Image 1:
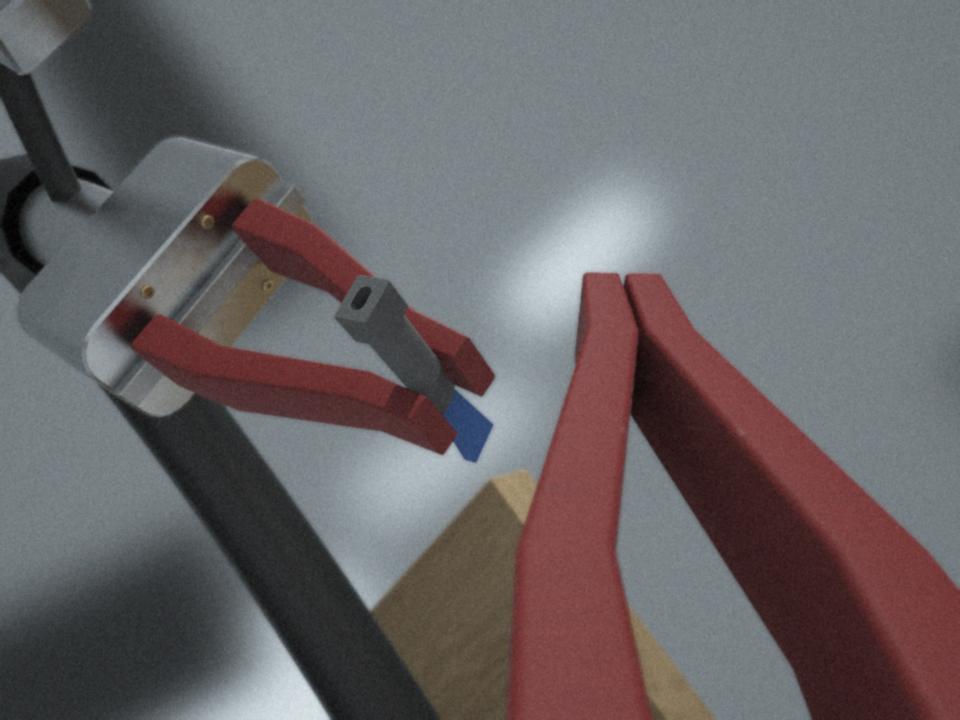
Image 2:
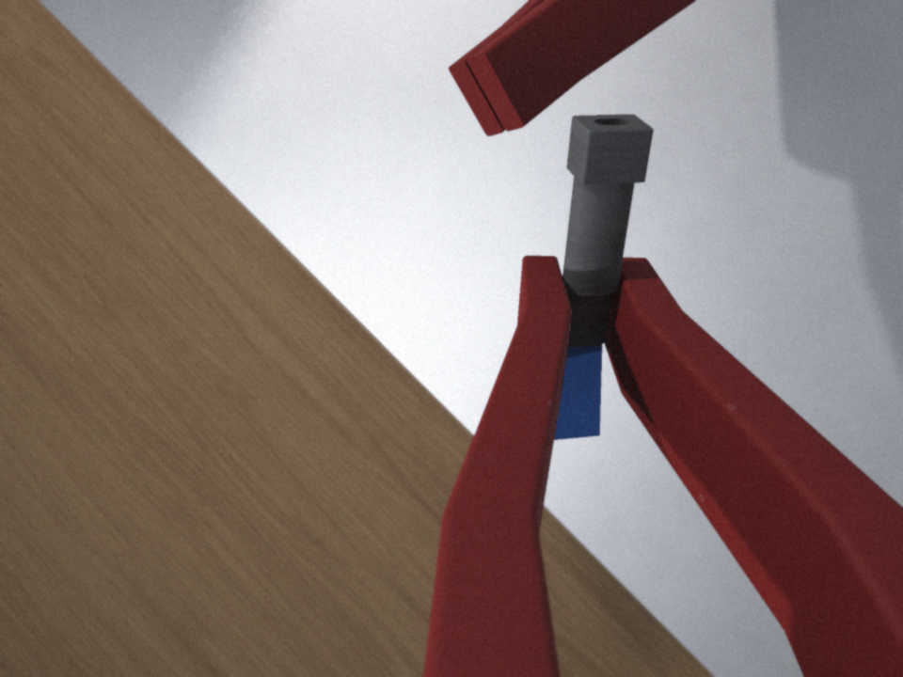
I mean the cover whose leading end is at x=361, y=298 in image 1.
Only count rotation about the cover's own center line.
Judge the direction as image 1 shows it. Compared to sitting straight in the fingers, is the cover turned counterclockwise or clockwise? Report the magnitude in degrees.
counterclockwise, 9.7°

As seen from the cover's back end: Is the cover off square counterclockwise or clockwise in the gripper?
clockwise
